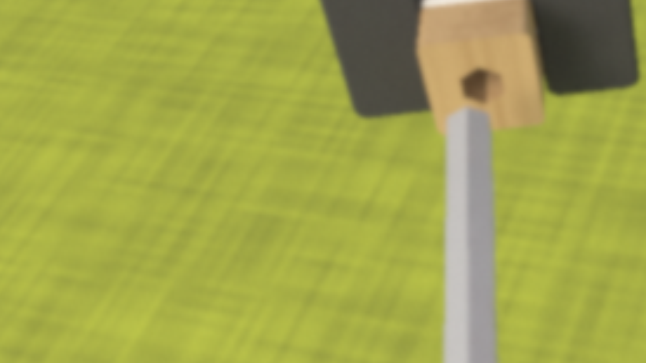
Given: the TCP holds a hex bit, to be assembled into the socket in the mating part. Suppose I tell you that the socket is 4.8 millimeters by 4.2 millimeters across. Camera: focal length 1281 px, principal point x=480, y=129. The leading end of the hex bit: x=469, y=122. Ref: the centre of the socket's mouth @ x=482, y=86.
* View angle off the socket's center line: 39 deg
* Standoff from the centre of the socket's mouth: 8 mm
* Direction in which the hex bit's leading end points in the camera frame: [-0.01, -0.69, 0.72]
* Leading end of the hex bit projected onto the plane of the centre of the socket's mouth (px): x=472, y=69

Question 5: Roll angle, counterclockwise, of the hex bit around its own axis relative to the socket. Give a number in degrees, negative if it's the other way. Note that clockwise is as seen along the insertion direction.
-3

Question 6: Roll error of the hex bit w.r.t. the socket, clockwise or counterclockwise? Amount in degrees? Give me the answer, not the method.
3 deg clockwise

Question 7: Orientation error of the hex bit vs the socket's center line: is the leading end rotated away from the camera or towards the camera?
Towards

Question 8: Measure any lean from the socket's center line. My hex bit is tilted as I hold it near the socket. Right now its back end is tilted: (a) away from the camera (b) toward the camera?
a

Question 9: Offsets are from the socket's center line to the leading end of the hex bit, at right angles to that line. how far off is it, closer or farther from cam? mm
closer, 2 mm

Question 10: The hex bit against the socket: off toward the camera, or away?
toward the camera

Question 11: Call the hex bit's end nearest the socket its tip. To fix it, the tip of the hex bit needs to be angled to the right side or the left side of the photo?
It needs to be angled to the right side.
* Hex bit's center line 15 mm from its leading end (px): x=470, y=244
